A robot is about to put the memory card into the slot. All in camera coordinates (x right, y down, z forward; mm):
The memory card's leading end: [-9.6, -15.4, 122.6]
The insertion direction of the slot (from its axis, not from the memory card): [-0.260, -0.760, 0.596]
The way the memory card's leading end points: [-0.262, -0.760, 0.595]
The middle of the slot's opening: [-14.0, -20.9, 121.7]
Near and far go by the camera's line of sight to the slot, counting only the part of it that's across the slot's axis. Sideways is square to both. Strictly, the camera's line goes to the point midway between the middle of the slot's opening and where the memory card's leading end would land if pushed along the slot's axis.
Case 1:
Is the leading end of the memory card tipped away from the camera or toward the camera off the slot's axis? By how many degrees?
0 degrees

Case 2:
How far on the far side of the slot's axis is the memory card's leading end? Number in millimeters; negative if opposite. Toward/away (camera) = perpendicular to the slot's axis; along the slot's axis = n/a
+4

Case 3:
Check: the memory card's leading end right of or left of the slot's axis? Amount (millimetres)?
right, 3 mm

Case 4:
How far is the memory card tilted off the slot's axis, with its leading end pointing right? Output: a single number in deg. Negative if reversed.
0
